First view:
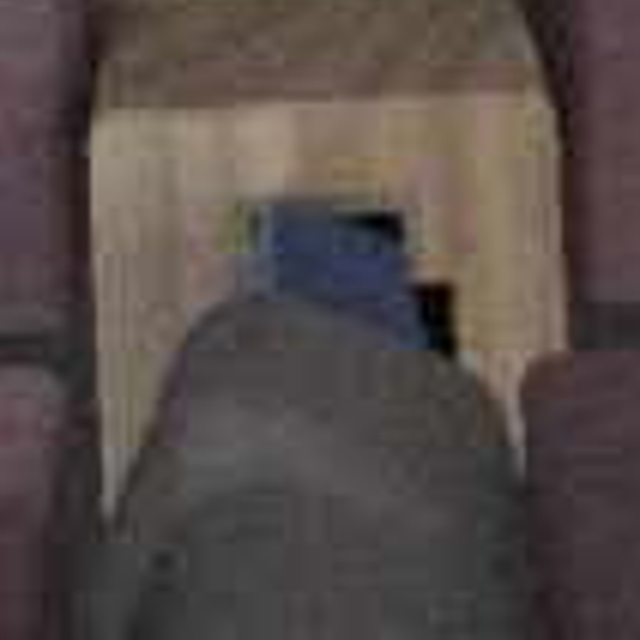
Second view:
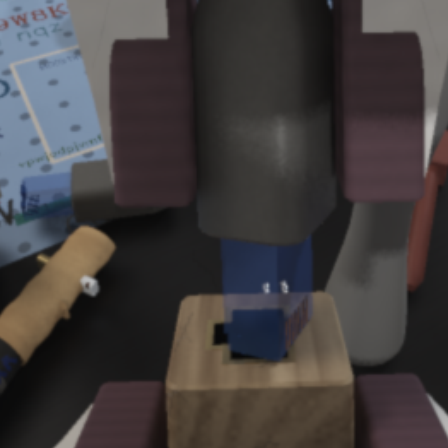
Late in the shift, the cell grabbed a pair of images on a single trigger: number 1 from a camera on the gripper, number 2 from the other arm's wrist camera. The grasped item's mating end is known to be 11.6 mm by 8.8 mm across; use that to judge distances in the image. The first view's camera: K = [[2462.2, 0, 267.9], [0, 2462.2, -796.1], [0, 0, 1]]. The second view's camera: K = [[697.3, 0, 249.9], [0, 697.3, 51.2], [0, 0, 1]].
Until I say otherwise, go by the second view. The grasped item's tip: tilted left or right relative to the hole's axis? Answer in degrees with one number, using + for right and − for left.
0.0

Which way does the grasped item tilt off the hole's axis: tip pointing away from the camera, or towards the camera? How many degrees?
0.0 degrees

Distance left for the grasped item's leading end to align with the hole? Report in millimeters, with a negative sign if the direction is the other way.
2

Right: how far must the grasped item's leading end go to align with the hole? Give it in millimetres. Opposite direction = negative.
-2

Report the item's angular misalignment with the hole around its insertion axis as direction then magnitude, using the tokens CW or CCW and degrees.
CW 24.8

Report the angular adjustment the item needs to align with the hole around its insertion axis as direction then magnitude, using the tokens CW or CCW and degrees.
CCW 24.8

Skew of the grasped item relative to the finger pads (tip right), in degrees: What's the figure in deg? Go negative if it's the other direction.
0.0

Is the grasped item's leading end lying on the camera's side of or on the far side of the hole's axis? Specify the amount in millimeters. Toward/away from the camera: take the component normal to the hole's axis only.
1 mm to the camera's side

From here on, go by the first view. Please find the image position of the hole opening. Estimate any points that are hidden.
[332, 345]

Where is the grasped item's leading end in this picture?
[292, 336]

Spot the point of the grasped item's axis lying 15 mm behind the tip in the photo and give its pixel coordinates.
[296, 515]

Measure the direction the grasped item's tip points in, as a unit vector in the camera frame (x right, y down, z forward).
[0.00, -0.01, 1.00]

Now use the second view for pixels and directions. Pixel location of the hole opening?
[258, 332]

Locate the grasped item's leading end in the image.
[272, 333]

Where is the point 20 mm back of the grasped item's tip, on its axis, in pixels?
[268, 179]

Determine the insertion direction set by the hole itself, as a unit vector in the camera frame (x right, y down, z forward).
[0.03, 0.99, 0.13]

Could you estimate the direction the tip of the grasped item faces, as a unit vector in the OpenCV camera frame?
[0.03, 0.99, 0.13]

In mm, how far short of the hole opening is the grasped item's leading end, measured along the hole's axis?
0 mm

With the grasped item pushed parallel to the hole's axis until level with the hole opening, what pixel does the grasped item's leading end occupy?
[272, 334]

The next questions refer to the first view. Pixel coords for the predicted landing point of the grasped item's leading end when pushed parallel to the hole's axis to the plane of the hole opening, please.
[291, 334]
